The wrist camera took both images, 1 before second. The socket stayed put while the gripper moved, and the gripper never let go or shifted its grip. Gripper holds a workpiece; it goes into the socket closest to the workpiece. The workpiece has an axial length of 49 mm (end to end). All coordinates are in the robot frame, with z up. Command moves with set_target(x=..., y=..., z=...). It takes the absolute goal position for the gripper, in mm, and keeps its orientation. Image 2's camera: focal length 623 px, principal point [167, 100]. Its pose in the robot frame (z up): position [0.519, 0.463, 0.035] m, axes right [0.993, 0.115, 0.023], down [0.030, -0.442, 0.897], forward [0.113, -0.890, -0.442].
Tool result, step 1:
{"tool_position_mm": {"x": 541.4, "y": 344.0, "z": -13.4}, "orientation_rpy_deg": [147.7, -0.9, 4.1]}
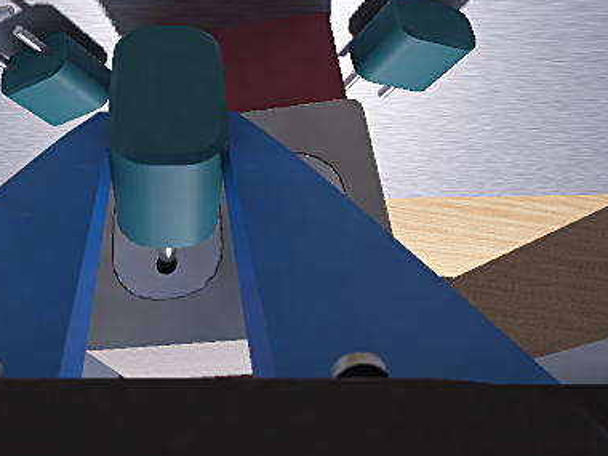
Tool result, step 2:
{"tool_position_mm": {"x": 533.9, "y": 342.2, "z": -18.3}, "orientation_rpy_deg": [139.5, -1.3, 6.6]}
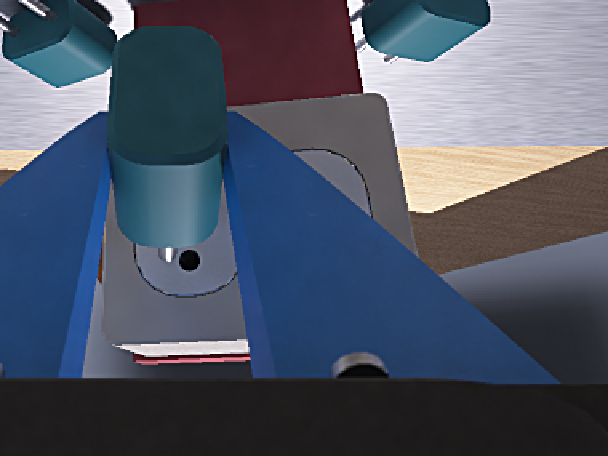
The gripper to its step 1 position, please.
set_target(x=541.4, y=344.0, z=-13.4)
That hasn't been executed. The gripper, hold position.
set_target(x=533.9, y=342.2, z=-18.3)
